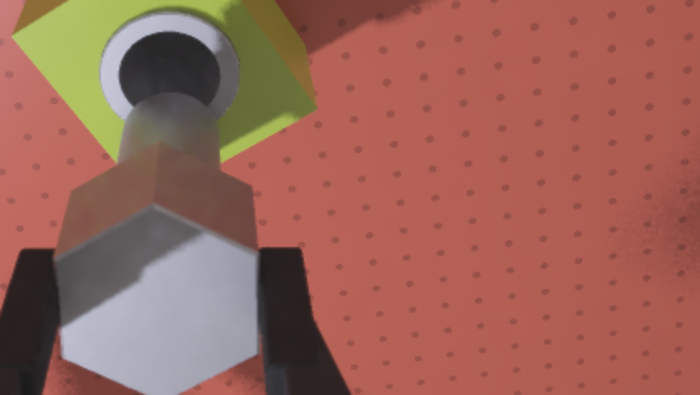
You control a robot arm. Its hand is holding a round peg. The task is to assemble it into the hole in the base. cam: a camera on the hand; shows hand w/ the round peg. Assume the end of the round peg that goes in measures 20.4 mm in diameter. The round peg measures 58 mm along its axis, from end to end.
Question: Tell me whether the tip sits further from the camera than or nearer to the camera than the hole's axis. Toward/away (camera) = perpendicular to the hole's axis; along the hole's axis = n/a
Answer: Further
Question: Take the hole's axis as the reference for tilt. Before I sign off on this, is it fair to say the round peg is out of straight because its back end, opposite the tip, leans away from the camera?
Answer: No
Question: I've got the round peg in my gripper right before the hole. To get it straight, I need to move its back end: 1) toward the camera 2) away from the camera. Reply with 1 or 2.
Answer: 2
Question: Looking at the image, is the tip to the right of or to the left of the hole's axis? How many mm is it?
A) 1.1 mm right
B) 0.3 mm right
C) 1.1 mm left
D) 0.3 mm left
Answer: A
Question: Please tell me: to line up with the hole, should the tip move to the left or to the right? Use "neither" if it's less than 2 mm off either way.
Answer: neither
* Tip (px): x=170, y=137
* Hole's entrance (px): x=169, y=76
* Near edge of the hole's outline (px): x=172, y=31
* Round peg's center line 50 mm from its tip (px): x=160, y=276
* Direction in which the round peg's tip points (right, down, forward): [0.00, -0.31, 0.95]
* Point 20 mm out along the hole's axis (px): x=165, y=129
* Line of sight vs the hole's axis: 29 degrees
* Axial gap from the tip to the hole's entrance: 2.3 mm
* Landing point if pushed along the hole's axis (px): x=171, y=131
